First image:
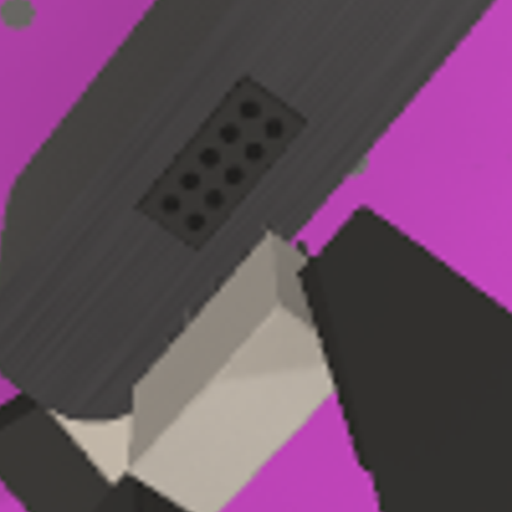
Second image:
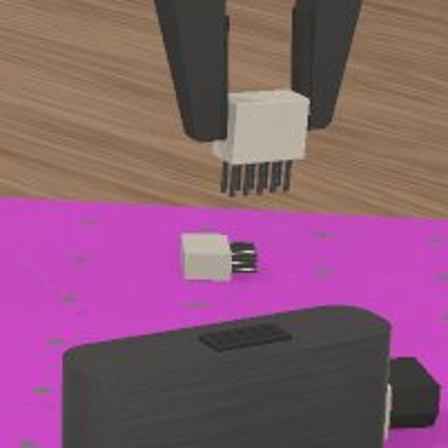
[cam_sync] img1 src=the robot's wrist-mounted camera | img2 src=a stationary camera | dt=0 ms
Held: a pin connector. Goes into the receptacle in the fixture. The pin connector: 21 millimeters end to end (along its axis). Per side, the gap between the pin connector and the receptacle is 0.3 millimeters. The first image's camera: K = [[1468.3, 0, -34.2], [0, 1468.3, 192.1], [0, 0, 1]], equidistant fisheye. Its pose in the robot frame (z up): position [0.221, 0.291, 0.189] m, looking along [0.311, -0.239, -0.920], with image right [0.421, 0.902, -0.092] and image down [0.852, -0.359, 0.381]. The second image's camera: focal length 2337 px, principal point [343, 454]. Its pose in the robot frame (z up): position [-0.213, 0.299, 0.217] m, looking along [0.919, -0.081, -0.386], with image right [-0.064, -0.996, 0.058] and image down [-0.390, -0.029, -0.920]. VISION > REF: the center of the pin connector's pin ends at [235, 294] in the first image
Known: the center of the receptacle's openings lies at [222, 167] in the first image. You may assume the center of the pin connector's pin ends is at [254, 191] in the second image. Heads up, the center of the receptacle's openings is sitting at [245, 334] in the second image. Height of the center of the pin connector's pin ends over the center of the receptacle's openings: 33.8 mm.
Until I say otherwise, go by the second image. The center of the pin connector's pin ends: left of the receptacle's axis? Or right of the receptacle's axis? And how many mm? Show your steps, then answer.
Leading end at [254, 191], receptacle at [245, 334]
Gap along the axis ≈ 33.8 mm
Pushed straight in, it lands at [248, 336]
Its miss has a component of 2.8 px right
Scale that way ≈ 4.48 px/mm
Offset = 2.8 / 4.48 = 0.6 mm
Final answer: right, 0.6 mm
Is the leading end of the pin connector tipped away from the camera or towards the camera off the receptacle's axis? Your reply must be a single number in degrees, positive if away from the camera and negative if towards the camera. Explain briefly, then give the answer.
Leading end at [254, 191]
20 mm back along its center line: [263, 102]
If it were straight, that would be at [258, 101]
The difference has a component of 0.3 px towards the camera
At about 1.15 px/mm, that's 0.3 / 1.15 = 0.3 mm
Its tail end leans asin(0.3 / 20) = 1° that way, so its leading end points away from the camera
Final answer: 1
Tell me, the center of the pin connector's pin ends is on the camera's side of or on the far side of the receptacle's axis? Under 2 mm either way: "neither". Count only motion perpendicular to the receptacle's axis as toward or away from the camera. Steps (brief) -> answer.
The second image: leading end at [254, 191], receptacle at [245, 334]
The first image: leading end at [235, 294], receptacle at [222, 167]
Let g be the gap along the axis, d the offset away from the second image's camera, and s the offset to the right in the second image
s ≈ 0.6 mm
In the second image it looks 31.2 mm out along the axis: 0.94 g + 0.34 d = 31.2
In the first image it looks 11.3 mm out along the axis: 0.37 g + 0.92 d + 0.14 s = 11.3
Solving: g = 33.7 mm, d = -1.4 mm
Final answer: neither
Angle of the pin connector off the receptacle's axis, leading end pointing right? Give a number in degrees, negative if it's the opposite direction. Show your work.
Leading end at [254, 191]
20 mm back along its center line: [263, 102]
If it were straight, that would be at [258, 101]
The difference has a component of 4.4 px right
At about 4.67 px/mm, that's 4.4 / 4.67 = 0.9 mm
Its tail end leans asin(0.9 / 20) = 3° that way, so its leading end points left
Final answer: -3
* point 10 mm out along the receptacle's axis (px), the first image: [228, 202]
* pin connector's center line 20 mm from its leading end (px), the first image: [241, 411]
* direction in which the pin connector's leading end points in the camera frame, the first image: [0.14, -0.38, 0.91]
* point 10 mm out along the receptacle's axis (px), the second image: [247, 291]
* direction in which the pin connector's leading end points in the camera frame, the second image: [-0.10, 0.91, 0.40]
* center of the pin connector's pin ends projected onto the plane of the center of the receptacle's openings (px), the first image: [212, 157]
